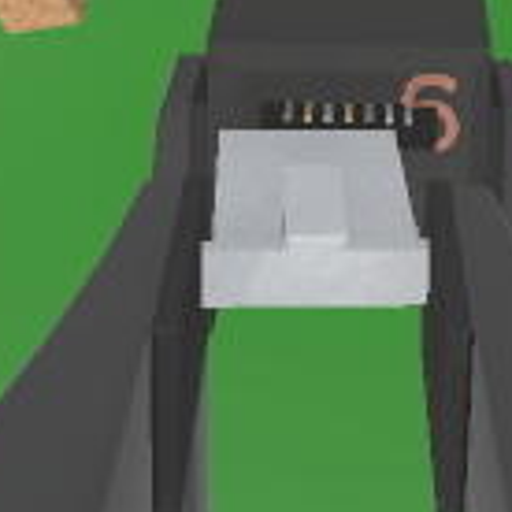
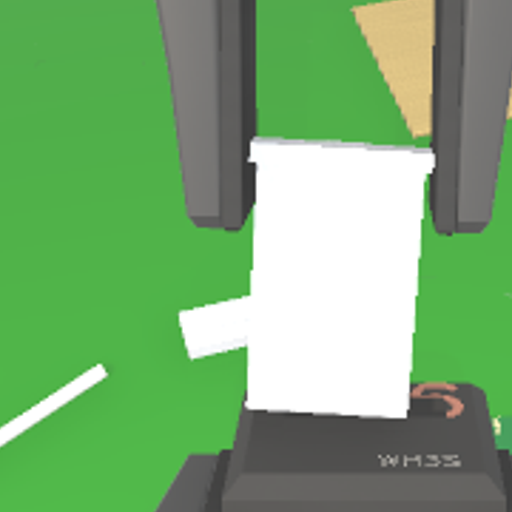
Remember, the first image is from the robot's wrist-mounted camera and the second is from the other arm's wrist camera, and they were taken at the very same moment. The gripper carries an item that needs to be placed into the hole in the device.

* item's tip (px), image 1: (306, 150)
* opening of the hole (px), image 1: (348, 126)
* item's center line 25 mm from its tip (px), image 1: (314, 260)
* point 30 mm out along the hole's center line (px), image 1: (342, 300)
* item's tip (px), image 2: (327, 408)
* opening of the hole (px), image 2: (364, 406)
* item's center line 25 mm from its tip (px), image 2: (340, 177)
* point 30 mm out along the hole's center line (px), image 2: (364, 138)
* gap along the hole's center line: 1 mm
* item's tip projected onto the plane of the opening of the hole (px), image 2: (327, 415)
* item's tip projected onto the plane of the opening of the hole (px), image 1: (307, 145)
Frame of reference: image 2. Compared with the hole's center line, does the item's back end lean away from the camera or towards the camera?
away
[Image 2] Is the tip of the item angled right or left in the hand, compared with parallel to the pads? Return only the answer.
left
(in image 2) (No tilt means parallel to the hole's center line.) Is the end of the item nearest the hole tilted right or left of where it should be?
left
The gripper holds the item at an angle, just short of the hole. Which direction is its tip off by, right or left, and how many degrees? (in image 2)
Left, 4 degrees
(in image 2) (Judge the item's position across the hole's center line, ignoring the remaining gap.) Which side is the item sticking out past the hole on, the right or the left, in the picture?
left
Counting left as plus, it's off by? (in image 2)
4 mm
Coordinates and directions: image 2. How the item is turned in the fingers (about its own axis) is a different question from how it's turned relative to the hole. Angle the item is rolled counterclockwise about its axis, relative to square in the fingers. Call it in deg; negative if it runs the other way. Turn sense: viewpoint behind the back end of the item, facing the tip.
0
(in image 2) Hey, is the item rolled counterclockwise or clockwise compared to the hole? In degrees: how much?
0 degrees
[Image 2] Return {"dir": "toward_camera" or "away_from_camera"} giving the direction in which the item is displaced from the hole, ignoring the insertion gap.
{"dir": "toward_camera"}
